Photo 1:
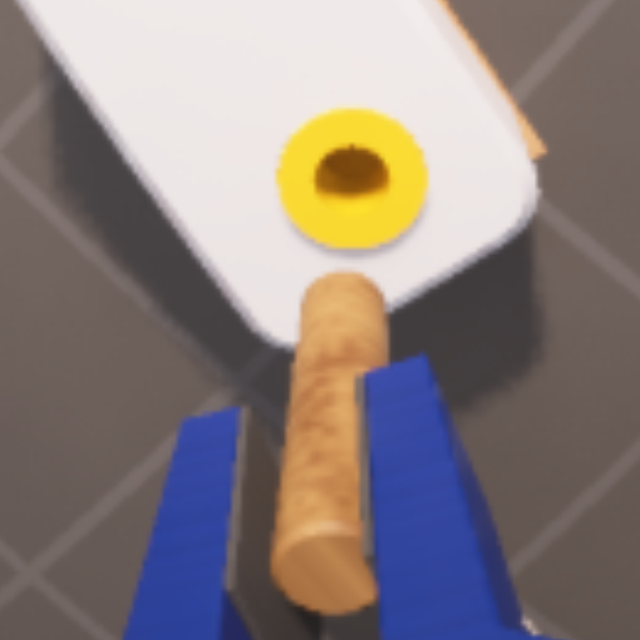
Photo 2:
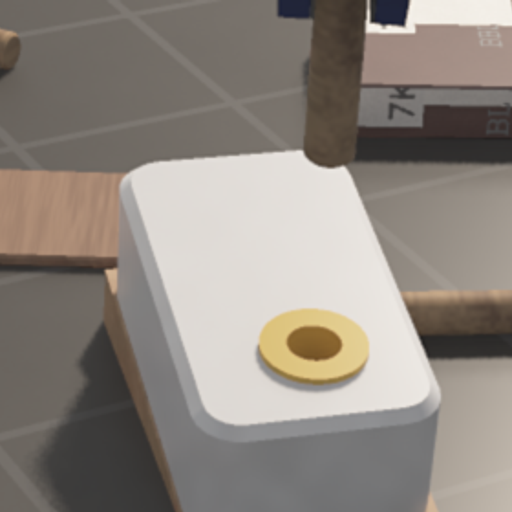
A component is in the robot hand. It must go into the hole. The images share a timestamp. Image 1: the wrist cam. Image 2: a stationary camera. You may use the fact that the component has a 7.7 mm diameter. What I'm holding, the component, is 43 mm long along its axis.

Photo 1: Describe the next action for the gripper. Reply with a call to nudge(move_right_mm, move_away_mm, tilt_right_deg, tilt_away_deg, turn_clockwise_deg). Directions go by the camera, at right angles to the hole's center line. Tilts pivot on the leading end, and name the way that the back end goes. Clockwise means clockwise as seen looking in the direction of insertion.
nudge(0.3, 0.3, 0, 0, 0)
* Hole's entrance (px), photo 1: (352, 180)
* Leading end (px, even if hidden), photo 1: (344, 305)
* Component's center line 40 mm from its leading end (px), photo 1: (333, 551)
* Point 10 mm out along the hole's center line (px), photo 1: (350, 211)
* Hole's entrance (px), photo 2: (314, 343)
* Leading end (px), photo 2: (328, 155)
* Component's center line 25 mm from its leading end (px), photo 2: (340, 11)
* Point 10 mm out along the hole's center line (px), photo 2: (318, 292)
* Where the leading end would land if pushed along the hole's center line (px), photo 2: (313, 341)
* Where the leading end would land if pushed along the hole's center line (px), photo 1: (349, 178)
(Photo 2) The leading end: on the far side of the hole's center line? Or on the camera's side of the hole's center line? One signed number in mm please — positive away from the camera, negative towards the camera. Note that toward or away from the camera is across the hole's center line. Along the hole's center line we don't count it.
0
